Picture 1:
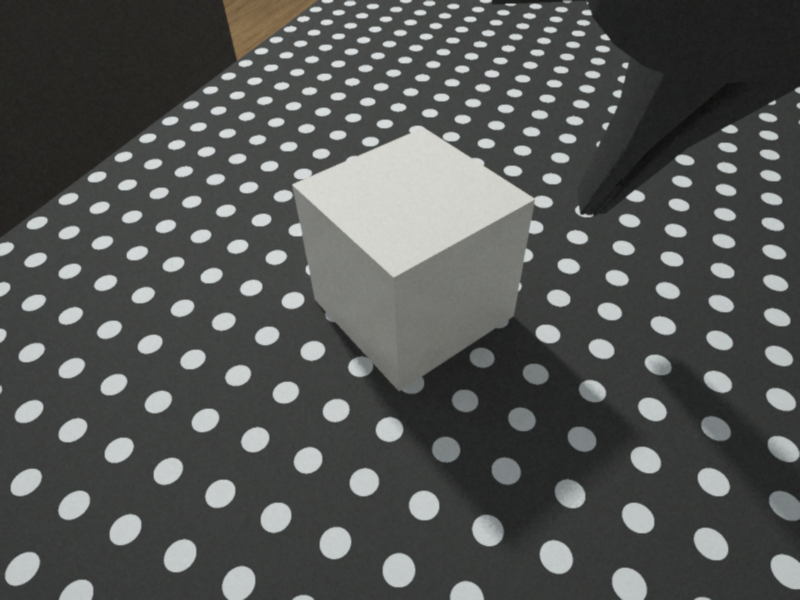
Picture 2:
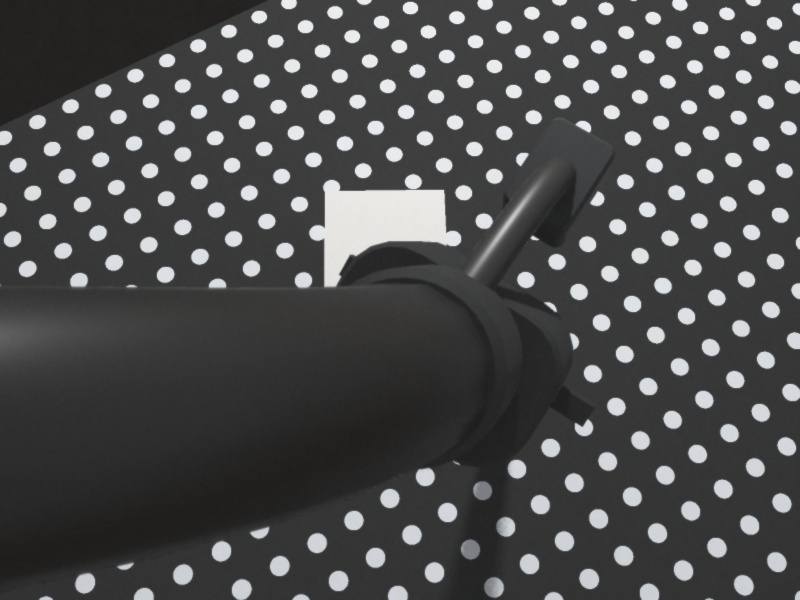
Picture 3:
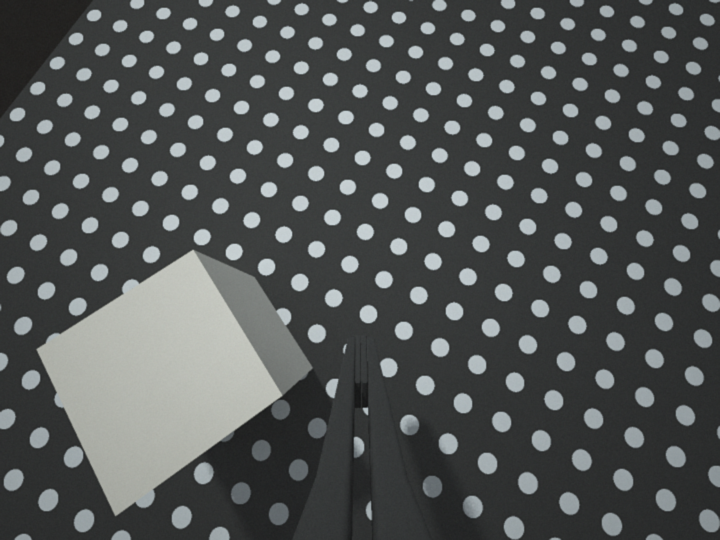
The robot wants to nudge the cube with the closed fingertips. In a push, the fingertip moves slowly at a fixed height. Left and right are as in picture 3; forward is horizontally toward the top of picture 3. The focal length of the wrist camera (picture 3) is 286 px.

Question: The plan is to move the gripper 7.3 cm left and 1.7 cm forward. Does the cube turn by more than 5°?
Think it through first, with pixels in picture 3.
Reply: The push goes from (361, 346) to (188, 304).
In picture 3, it goes mostly left.
The center of mass is at (205, 360). Projected to the push's height, it's at (183, 365).
The push's line passes above the center of mass.
Pushing left, above the center of mass, turns it counterclockwise.
Answer: Yes.

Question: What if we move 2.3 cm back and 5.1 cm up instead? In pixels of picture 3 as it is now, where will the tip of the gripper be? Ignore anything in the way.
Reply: (361, 472)

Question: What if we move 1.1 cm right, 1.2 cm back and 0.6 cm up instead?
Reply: (390, 378)

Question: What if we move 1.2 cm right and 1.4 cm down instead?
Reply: (387, 344)

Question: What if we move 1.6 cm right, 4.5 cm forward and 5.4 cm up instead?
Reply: (421, 182)
